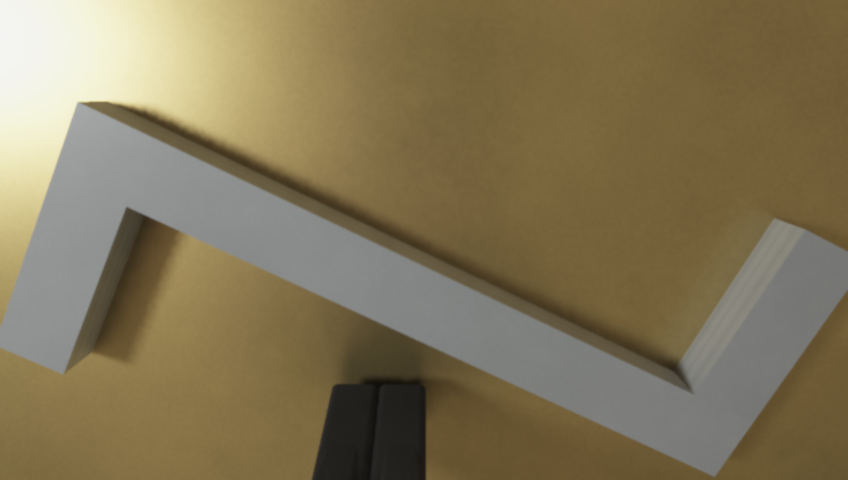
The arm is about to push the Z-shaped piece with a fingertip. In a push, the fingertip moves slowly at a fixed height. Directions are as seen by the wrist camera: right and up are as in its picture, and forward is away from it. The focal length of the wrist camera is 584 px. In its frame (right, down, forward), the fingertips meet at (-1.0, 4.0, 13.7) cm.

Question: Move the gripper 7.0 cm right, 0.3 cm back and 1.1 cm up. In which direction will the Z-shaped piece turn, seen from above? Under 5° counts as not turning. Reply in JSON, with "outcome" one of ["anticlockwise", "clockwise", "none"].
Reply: {"outcome": "anticlockwise"}
